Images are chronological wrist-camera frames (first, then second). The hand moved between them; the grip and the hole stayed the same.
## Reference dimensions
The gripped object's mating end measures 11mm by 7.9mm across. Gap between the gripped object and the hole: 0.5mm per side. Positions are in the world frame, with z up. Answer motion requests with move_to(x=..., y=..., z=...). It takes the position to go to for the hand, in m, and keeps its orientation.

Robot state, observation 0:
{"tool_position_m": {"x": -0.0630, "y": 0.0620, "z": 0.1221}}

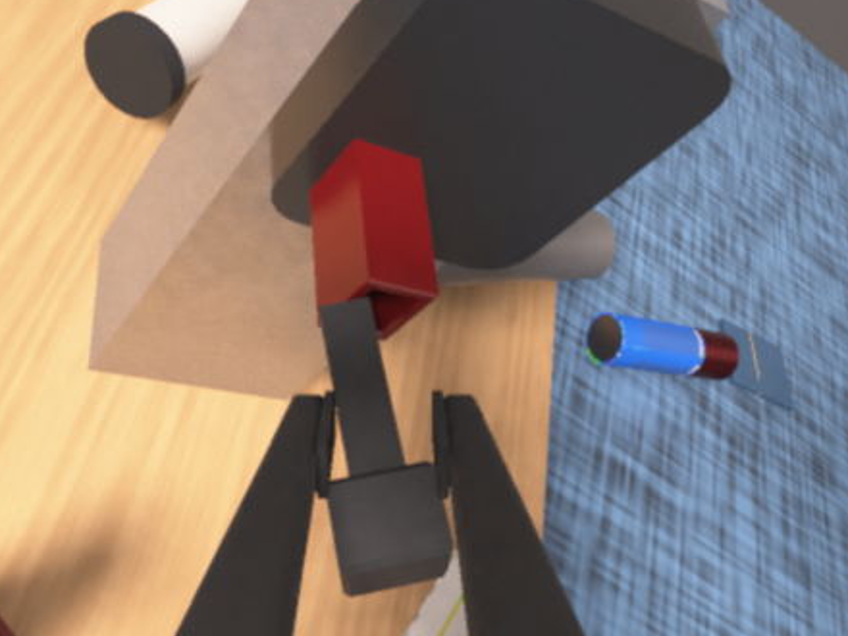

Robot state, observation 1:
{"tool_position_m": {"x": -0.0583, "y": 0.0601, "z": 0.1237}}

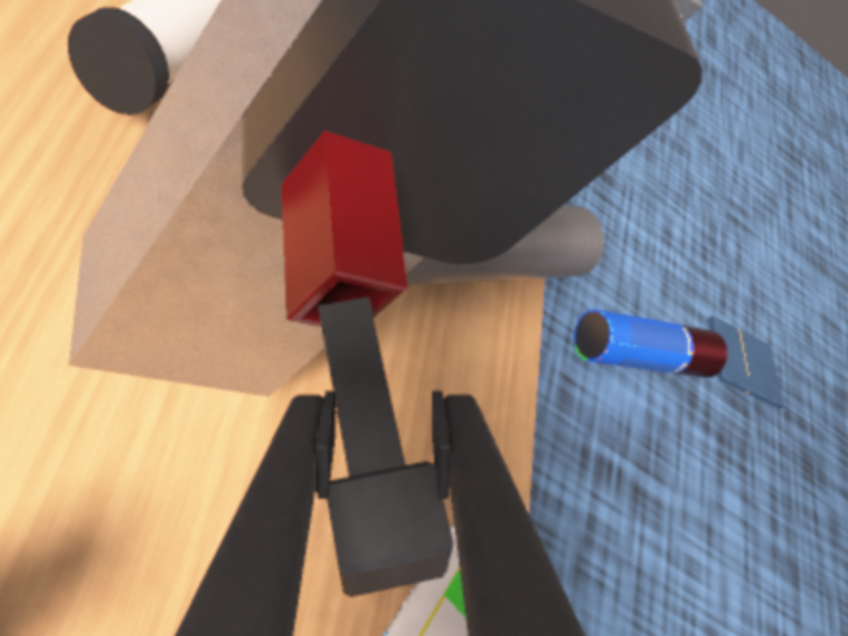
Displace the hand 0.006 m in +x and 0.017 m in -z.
move_to(x=-0.0523, y=0.0601, z=0.1067)

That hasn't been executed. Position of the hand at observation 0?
{"x": -0.0630, "y": 0.0620, "z": 0.1221}
